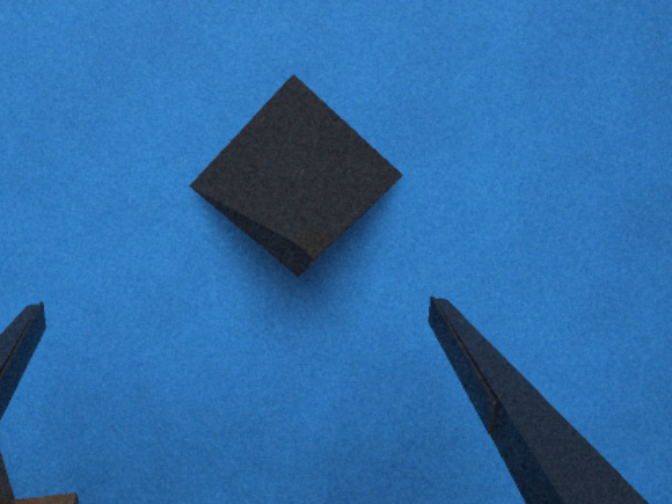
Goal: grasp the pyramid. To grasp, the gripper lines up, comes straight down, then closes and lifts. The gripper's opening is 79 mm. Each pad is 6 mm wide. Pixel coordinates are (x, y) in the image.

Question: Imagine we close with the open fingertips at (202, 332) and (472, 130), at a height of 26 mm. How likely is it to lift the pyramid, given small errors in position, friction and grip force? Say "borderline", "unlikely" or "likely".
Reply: borderline
